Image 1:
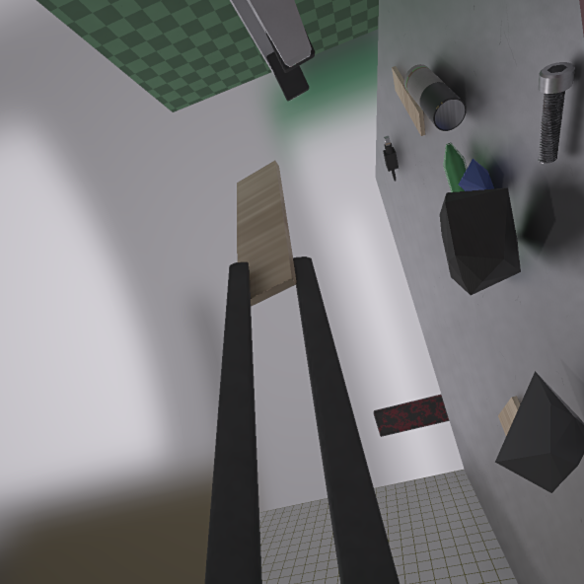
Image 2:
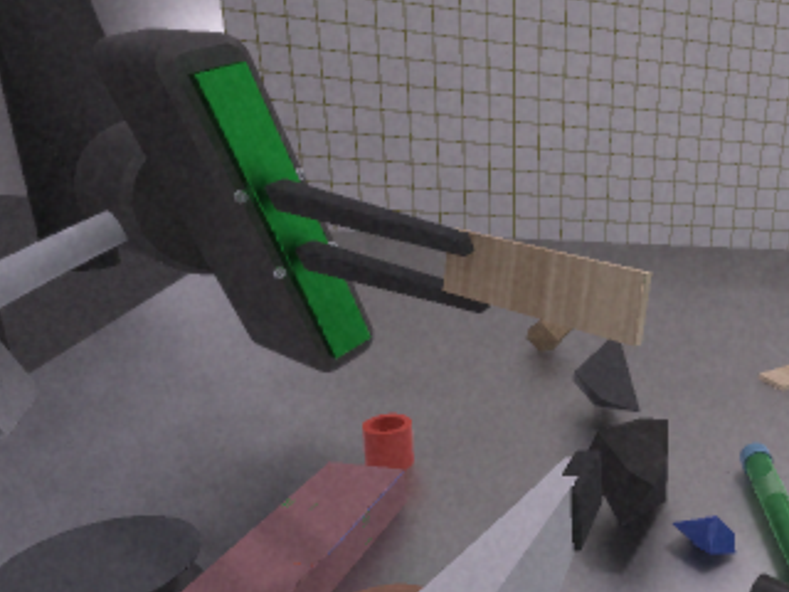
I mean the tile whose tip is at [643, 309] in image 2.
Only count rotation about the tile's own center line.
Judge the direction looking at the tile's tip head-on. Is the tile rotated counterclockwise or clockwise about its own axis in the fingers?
Clockwise

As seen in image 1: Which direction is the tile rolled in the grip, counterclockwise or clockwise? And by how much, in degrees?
Counterclockwise, 28.1 degrees

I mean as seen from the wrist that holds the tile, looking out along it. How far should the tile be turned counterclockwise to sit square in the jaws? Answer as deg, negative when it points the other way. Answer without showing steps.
-28.1
